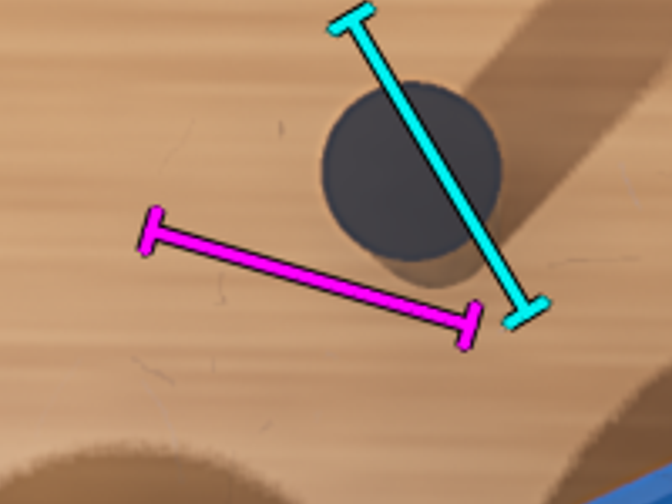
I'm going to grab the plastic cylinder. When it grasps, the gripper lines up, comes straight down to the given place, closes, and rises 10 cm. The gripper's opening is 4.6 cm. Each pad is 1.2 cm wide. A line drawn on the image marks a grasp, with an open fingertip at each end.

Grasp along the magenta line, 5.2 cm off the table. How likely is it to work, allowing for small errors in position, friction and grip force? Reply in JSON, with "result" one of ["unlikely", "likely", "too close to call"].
{"result": "unlikely"}
